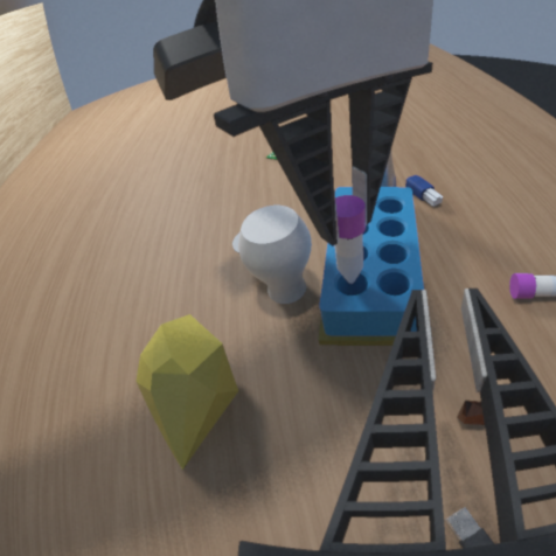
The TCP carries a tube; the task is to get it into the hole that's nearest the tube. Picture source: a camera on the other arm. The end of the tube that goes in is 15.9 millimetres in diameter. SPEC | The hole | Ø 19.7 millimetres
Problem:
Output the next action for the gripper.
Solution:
It's lined up and straight, so push it straight in.
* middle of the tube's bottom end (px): (351, 280)
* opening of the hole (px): (352, 281)
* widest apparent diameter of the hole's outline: 31 px
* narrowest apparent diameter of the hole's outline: 24 px
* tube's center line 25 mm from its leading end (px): (349, 252)
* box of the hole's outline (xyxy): [336, 270, 367, 293]
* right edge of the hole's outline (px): (367, 280)
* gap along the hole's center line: 0 mm
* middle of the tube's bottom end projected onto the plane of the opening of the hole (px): (351, 280)
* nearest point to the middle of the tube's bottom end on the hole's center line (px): (352, 281)
